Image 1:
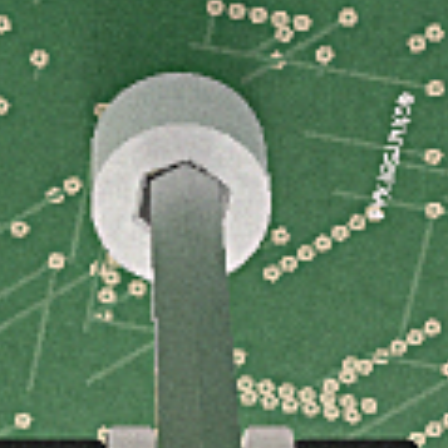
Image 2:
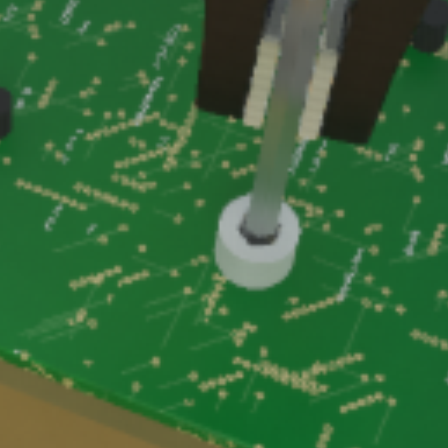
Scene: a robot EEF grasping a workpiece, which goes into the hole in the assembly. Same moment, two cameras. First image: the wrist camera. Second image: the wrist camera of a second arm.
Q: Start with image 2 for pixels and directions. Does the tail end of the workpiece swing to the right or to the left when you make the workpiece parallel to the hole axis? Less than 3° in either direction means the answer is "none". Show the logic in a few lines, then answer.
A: Tip at (261, 223)
30 mm back along its center line: (288, 97)
If it were straight, that would be at (288, 97)
The difference has a component of 0.0 px to the right
At about 8.05 px/mm, that's 0.0 / 8.05 = 0.0 mm
Its tail end leans asin(0.0 / 30) = 0° that way
=> none

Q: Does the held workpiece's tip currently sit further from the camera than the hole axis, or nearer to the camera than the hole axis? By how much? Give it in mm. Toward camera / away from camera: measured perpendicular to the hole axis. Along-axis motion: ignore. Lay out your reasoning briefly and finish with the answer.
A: Image 2: tip at (261, 223), hole at (259, 228)
Image 1: tip at (184, 196), hole at (181, 205)
Let g be the gap along the axis, d the offset away from image 2's camera, and s the offset to the right in image 2
s ≈ 0.2 mm
In image 2 it looks 0.6 mm out along the axis: 0.53 g + 0.85 d = 0.6
In image 1 it looks -0.5 mm out along the axis: 0.49 g - 0.87 d + 0.06 s = -0.5
Solving: g = 0.1 mm, d = 0.6 mm
=> further, 0.6 mm

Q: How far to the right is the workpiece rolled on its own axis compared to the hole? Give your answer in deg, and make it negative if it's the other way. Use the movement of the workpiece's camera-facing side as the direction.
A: 10

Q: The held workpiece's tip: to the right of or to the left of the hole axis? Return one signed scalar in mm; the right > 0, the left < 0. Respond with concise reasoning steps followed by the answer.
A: Tip at (261, 223), hole at (259, 228)
Gap along the axis ≈ 0.1 mm
Pushed straight in, it lands at (261, 224)
Its miss has a component of 1.2 px to the right
Scale that way ≈ 7.39 px/mm
Offset = 1.2 / 7.39 = 0.2 mm
=> 0.2
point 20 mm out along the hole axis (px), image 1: (191, 388)
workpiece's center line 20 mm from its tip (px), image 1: (195, 379)
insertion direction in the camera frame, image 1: [0.02, -0.34, 0.94]
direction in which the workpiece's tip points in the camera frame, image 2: [-0.01, 0.45, 0.89]
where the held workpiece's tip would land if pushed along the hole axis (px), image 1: (184, 195)
